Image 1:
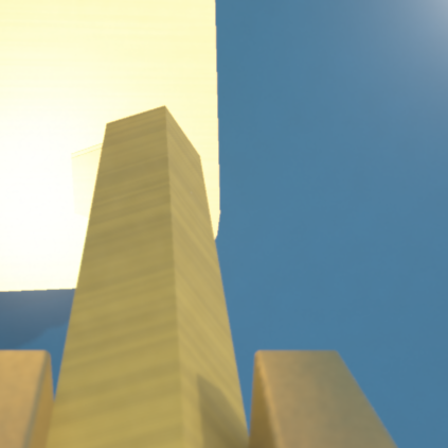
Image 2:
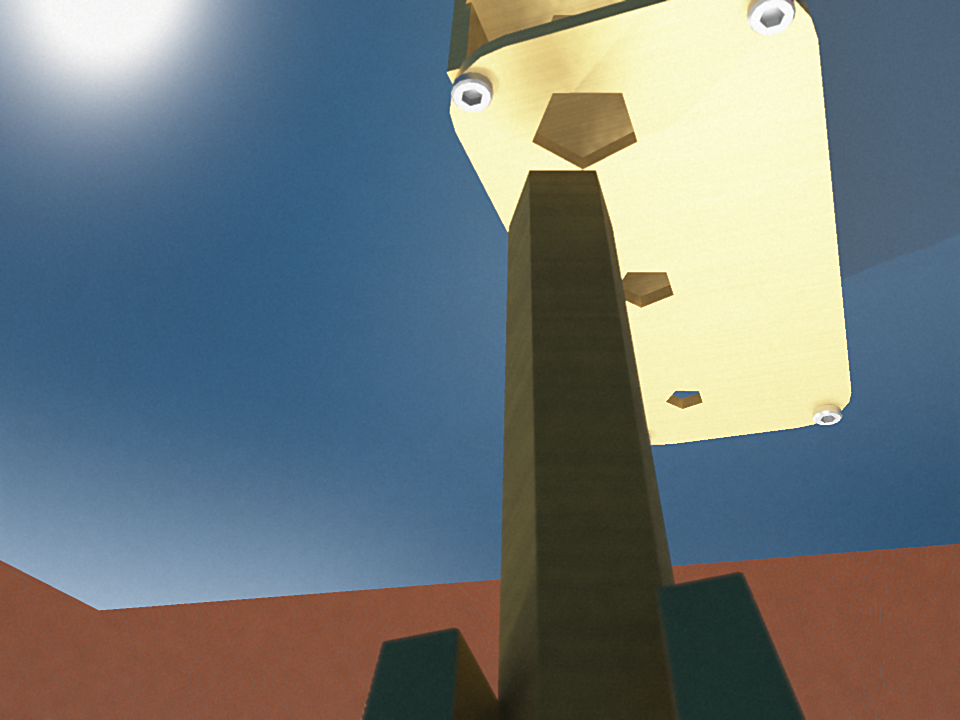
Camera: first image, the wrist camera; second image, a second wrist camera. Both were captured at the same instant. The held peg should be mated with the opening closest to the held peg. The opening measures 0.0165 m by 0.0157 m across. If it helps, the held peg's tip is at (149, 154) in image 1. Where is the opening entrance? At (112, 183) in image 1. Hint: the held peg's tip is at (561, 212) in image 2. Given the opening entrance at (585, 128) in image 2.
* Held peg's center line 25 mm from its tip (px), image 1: (148, 206)
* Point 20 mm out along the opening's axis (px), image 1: (123, 179)
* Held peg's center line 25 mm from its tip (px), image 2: (568, 299)
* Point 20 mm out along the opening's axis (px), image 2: (587, 226)
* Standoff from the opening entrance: 0.0121 m
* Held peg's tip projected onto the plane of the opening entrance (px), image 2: (561, 155)
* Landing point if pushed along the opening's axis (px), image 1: (140, 158)
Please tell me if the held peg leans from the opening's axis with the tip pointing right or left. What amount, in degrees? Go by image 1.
7° right
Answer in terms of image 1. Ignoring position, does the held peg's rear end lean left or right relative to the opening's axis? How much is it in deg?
7° left
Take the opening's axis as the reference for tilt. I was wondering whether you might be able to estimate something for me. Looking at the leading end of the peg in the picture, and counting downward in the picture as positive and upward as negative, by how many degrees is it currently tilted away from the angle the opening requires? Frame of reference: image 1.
-19°
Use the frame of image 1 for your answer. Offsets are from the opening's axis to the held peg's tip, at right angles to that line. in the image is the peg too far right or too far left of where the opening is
too far right
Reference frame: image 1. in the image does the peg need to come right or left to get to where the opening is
left
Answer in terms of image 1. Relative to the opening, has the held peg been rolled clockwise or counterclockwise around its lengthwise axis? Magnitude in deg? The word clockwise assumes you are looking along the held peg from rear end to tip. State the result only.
1° clockwise
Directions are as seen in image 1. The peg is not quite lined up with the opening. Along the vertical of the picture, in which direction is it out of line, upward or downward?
Upward
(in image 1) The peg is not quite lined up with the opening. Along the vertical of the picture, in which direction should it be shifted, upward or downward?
Downward
